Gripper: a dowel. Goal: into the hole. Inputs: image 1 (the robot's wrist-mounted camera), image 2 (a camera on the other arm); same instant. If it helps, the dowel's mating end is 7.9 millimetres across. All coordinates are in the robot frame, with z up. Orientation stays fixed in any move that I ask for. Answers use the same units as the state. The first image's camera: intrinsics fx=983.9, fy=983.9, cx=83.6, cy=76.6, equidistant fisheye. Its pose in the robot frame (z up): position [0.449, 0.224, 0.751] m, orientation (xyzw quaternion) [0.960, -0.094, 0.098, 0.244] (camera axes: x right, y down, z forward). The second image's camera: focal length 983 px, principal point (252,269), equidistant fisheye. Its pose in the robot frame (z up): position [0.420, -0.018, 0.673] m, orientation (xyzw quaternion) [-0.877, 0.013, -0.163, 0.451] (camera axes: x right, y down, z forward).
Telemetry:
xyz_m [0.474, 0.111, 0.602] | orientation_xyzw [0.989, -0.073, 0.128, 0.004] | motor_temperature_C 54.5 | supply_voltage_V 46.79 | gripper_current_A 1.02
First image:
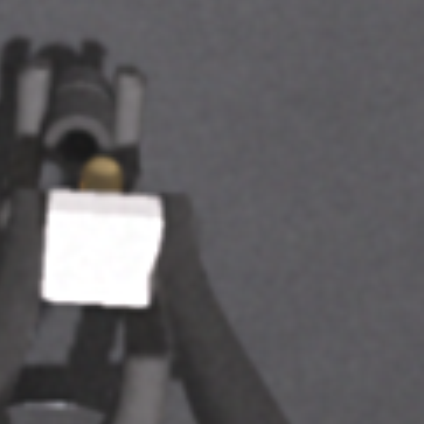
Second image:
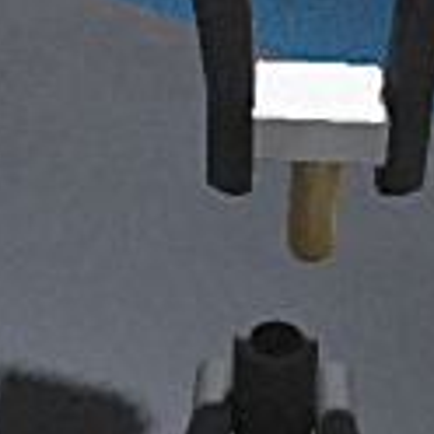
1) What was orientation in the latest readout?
[0.989, -0.073, 0.128, 0.004]

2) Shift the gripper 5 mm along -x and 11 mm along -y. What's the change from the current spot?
[-0.005, -0.011, 0.000]

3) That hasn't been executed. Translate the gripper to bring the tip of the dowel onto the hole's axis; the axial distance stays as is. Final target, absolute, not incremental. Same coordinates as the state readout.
[0.468, 0.107, 0.600]
